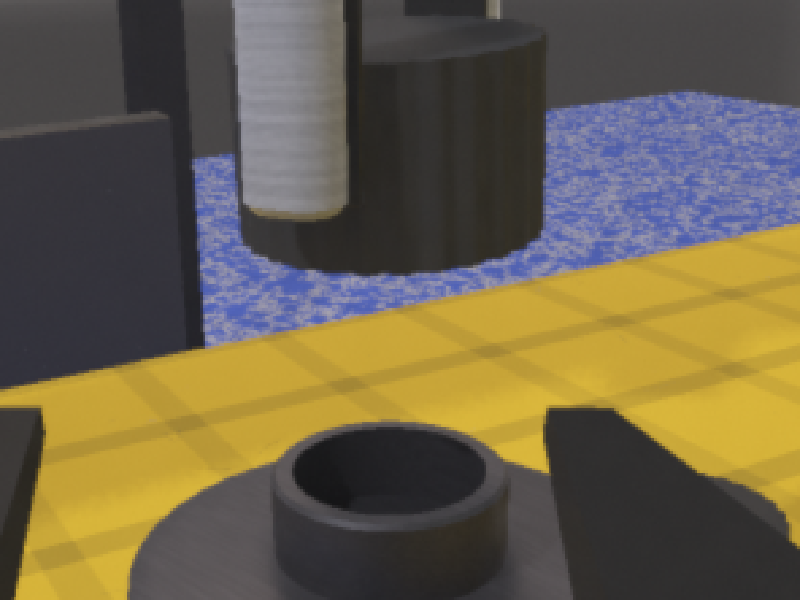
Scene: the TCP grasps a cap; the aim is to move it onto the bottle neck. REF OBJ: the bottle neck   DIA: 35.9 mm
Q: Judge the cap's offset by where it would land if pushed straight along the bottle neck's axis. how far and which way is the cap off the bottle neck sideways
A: 0.9 mm right
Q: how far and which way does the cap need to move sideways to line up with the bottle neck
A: 0.9 mm left
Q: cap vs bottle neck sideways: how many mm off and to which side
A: 0.9 mm, right
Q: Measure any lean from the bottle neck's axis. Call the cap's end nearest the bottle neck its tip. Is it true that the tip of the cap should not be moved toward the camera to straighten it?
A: No
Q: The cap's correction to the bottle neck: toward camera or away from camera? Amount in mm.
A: Away from camera, 3.9 mm.
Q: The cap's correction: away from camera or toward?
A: Away from the camera.
